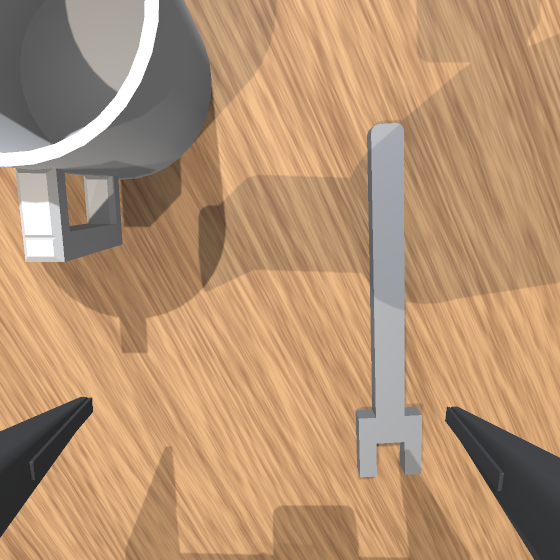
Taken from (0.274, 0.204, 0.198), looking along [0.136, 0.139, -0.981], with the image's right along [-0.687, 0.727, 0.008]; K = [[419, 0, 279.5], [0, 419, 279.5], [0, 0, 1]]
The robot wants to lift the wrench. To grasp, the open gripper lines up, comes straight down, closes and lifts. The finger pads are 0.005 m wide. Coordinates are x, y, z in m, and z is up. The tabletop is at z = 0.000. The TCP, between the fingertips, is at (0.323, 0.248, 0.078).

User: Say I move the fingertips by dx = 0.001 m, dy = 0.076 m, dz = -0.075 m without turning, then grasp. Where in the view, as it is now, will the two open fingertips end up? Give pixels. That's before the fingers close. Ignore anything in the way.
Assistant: (271, 428) and (484, 433)

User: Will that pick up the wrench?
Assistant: Yes

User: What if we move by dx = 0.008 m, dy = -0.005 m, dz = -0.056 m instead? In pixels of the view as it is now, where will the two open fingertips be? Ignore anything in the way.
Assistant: (126, 348) and (374, 355)
